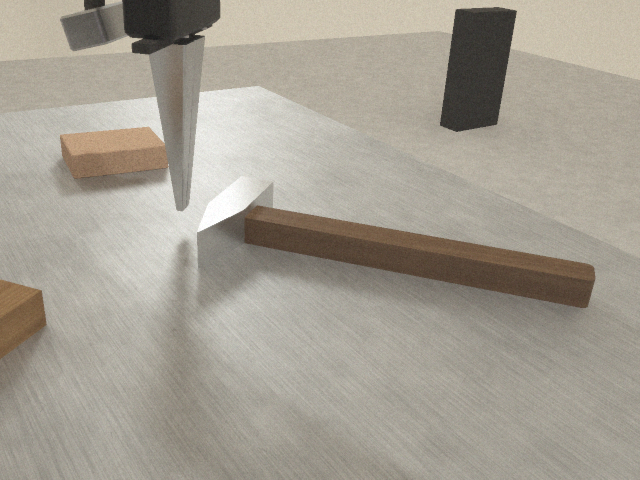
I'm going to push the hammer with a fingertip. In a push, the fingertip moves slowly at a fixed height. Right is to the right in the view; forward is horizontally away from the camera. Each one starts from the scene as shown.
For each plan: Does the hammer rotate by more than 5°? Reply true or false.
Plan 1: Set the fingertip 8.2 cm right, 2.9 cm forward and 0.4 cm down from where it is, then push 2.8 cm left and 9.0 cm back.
true
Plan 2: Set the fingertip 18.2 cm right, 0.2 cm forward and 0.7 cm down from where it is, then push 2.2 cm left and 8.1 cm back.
true
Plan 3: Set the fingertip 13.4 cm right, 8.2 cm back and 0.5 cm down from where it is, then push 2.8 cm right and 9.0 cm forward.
true
